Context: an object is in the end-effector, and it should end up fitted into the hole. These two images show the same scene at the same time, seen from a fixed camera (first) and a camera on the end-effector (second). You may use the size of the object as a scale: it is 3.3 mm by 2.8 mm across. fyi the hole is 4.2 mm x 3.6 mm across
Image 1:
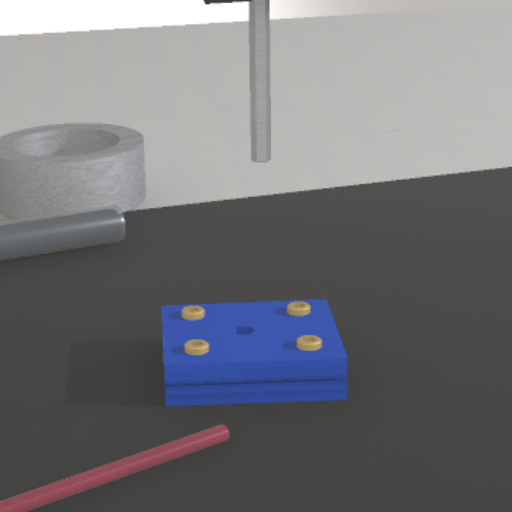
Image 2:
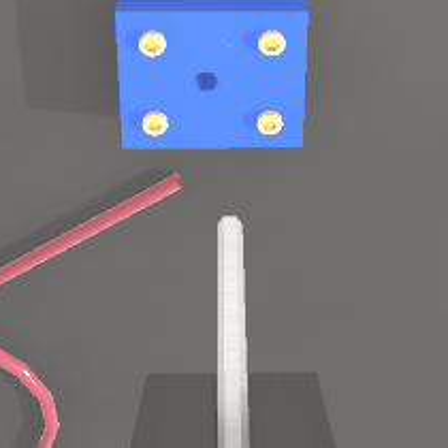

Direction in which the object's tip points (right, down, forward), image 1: [0.07, 0.92, 0.38]

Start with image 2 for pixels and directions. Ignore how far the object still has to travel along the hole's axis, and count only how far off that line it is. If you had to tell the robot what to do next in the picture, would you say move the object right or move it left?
I'd say move it left.

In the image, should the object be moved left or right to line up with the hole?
Left
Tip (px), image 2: [229, 223]
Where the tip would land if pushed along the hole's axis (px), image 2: [226, 80]
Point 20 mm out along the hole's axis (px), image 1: [241, 218]
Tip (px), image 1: [261, 160]
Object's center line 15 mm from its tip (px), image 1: [259, 68]
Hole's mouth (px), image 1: [243, 330]
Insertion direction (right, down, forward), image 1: [0.06, 0.93, 0.37]
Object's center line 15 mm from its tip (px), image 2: [231, 322]

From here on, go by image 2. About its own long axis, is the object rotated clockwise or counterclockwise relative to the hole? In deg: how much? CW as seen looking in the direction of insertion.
Unclear from this view: probably between 5.0° clockwise and 25.0° counterclockwise. I'd look again from closer, or from another side.
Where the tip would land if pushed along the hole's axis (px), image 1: [262, 329]
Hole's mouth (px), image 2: [205, 81]

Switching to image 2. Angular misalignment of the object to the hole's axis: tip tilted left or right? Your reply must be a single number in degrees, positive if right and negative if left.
0.3
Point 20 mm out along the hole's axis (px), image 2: [205, 171]
